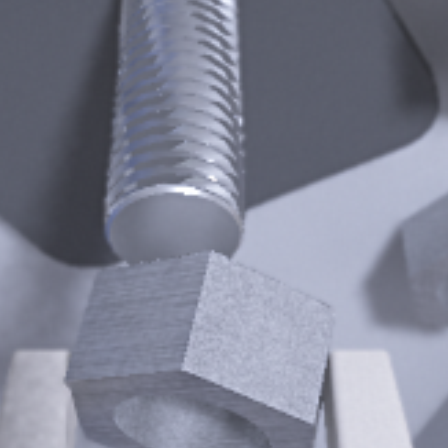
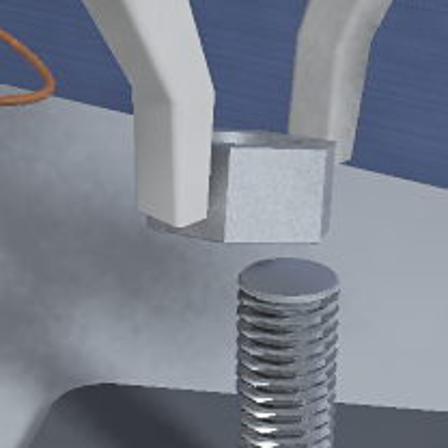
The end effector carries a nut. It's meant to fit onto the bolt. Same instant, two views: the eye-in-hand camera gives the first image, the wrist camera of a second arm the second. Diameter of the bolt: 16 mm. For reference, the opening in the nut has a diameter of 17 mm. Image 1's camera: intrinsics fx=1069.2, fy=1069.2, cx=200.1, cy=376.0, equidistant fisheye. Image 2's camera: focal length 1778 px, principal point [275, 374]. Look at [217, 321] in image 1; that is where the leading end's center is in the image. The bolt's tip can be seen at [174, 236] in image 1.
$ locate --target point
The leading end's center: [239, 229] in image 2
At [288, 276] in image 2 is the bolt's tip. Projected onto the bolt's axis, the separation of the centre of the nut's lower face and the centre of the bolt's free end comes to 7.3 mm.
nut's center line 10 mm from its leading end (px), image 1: [198, 402]
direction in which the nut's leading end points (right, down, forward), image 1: [0.21, -0.88, 0.43]
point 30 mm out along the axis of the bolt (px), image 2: [294, 84]
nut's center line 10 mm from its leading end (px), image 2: [243, 162]
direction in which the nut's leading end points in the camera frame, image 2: [-0.07, 0.97, 0.23]
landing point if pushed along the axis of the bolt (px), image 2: [238, 274]
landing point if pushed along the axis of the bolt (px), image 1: [216, 270]

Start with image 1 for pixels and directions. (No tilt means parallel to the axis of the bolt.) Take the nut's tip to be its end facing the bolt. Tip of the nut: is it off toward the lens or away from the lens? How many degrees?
Toward the lens, 7°

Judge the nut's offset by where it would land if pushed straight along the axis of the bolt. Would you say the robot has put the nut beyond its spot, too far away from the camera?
Yes

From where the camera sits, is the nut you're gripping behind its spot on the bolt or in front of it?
Behind

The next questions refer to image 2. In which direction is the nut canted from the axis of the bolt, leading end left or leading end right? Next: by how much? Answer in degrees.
left, 3 degrees

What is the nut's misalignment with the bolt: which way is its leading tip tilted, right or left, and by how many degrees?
Left, 3 degrees

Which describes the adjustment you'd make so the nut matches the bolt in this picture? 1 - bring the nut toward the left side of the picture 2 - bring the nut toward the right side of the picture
2

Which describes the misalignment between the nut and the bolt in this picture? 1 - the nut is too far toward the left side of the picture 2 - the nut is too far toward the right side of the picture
1
